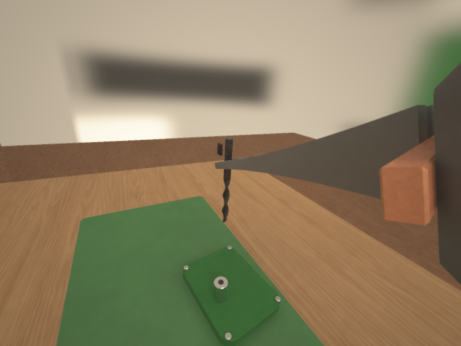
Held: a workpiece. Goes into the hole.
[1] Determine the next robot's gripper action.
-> It's lined up and straight, so guide it straight in.
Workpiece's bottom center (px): (224, 220)
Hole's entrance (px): (220, 282)
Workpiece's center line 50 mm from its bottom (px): (227, 164)
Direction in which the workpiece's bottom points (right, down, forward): [-0.06, 0.93, 0.38]
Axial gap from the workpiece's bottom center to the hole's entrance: 70.7 mm
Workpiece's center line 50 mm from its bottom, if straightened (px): (228, 164)
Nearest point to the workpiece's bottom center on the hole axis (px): (224, 220)
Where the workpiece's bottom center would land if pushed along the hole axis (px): (220, 282)
